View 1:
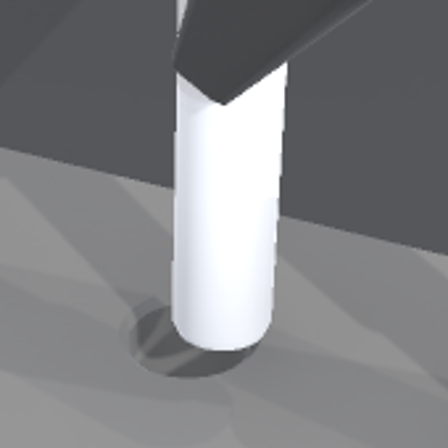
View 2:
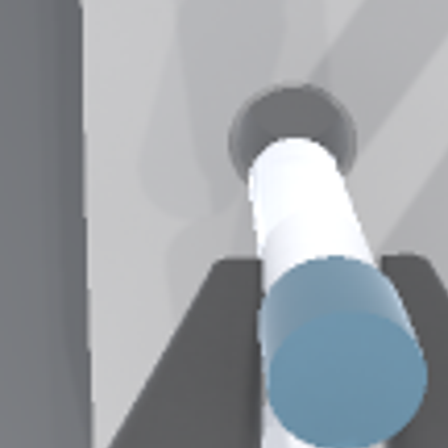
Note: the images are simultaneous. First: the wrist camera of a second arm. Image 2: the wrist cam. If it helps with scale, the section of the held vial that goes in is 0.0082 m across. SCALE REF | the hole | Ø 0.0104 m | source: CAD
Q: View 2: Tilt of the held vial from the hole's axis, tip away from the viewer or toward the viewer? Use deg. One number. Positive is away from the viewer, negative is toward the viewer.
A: 0.6

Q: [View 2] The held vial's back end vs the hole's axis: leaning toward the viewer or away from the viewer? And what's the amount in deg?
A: toward, 0.6°

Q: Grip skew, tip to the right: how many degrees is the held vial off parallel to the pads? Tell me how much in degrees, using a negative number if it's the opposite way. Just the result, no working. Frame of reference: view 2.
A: -5.1

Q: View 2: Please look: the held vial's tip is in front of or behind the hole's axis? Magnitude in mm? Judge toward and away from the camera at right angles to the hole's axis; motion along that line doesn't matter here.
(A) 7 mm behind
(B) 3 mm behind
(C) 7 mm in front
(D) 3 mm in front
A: B
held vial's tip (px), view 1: (221, 325)
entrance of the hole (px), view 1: (189, 333)
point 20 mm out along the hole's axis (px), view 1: (187, 124)
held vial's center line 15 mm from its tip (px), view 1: (227, 161)
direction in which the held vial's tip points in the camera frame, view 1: [0.01, 0.75, 0.66]
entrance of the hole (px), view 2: (292, 143)
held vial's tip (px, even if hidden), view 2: (293, 177)
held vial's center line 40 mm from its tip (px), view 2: (339, 353)
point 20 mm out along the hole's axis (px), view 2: (288, 212)
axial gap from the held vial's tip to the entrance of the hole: 2 mm
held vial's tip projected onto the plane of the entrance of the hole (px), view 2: (294, 173)
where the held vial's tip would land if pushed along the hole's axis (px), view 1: (221, 340)
